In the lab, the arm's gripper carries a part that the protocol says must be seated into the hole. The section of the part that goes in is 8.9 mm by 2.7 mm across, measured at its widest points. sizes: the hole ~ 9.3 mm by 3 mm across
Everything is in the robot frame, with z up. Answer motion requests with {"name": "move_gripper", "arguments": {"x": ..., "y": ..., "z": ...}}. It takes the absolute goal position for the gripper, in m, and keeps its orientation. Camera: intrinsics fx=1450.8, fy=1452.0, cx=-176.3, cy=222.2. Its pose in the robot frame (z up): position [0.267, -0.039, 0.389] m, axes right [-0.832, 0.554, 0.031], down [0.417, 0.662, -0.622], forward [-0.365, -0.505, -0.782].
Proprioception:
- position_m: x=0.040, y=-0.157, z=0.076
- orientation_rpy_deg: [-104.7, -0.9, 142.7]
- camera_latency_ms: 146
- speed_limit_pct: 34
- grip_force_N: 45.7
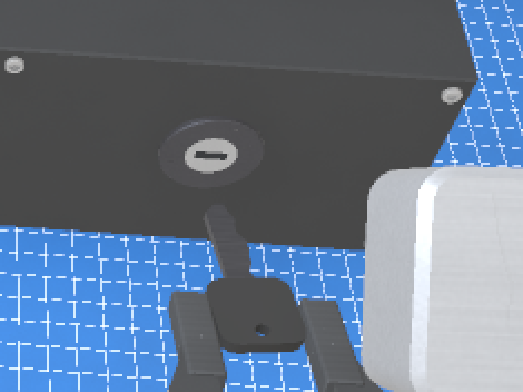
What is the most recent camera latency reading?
146 ms
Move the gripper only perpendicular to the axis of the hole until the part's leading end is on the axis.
{"name": "move_gripper", "arguments": {"x": 0.040, "y": -0.157, "z": 0.076}}
